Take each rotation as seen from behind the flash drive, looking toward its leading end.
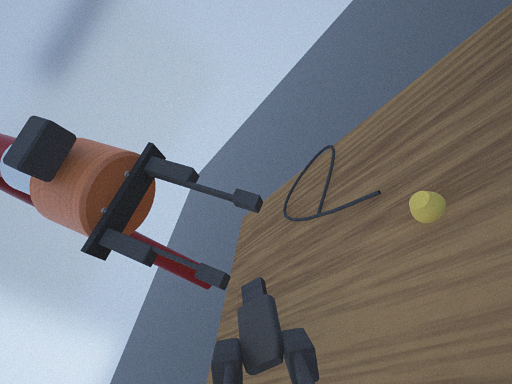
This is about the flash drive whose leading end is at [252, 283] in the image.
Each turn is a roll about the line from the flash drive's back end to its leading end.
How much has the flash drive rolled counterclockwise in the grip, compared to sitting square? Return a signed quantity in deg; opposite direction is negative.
29
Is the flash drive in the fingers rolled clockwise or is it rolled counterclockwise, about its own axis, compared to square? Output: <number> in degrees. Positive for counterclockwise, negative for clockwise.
29
